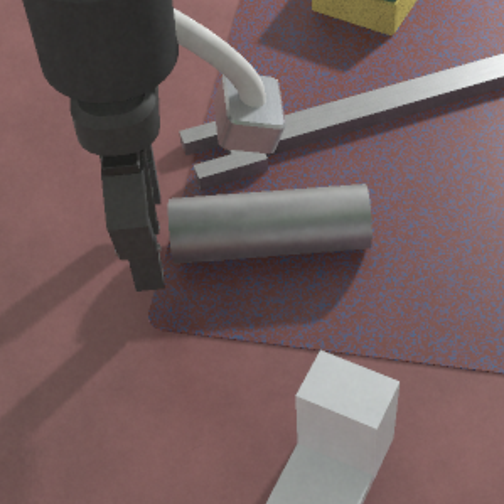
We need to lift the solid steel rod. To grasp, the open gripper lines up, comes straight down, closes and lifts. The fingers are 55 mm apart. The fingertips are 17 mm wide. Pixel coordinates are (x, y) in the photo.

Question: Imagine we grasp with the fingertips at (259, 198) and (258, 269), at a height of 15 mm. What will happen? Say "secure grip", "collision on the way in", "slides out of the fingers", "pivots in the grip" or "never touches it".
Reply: secure grip
